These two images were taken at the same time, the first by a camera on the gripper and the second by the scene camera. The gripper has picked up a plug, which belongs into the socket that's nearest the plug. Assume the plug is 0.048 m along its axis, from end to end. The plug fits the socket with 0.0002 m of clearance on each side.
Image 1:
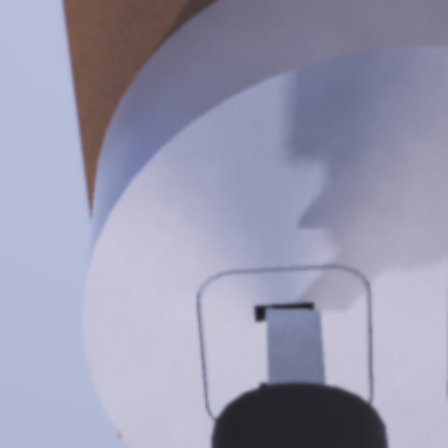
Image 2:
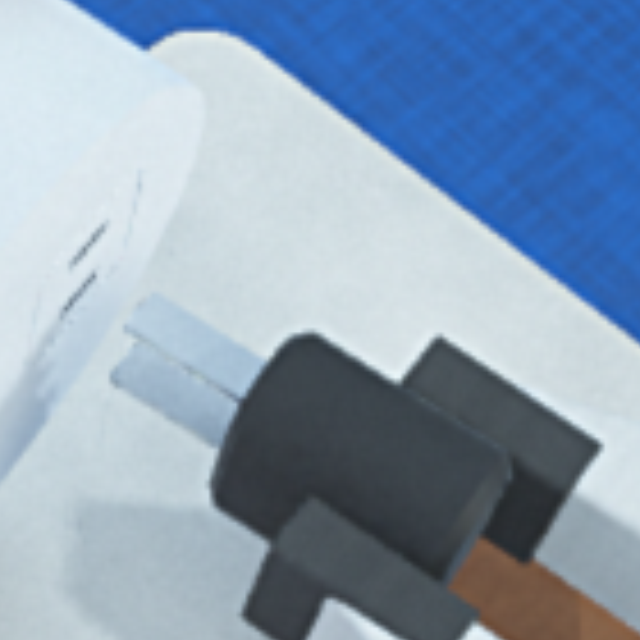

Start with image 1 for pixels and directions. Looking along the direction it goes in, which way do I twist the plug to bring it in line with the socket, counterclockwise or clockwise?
Twist it 4° counterclockwise.
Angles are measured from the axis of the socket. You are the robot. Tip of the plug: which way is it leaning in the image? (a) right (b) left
a
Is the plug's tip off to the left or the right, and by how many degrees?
The right, 2°
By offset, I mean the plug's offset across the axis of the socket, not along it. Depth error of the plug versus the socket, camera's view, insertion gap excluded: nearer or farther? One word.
nearer
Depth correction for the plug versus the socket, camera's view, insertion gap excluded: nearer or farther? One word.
farther
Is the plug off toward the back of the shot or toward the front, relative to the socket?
Toward the front
